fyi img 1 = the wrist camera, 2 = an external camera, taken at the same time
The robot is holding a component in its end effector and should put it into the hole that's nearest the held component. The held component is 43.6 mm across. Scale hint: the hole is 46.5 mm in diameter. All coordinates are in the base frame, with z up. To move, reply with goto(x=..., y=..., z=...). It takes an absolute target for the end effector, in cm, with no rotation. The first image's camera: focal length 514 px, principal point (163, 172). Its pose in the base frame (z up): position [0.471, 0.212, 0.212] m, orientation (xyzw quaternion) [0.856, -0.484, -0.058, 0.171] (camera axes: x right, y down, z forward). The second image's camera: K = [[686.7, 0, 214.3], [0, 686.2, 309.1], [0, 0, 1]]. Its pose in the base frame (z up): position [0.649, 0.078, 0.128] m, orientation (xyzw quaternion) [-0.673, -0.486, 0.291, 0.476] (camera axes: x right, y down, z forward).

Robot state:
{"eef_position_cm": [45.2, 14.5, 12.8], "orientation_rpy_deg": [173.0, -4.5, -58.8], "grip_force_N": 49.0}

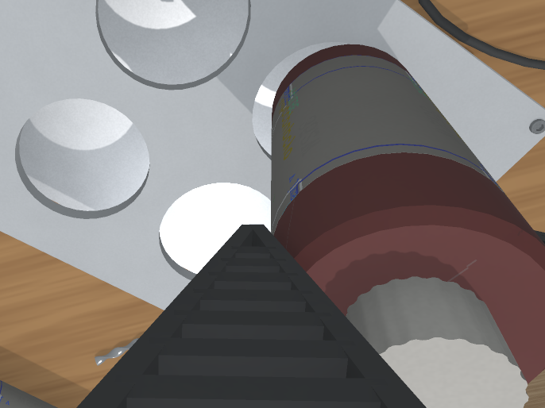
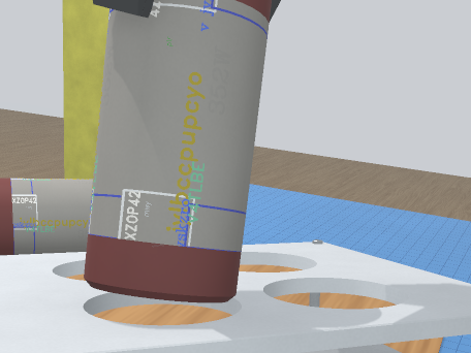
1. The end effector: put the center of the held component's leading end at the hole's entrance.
goto(x=44.8, y=14.7, z=12.3)
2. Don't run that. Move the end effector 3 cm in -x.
goto(x=42.2, y=14.5, z=12.8)
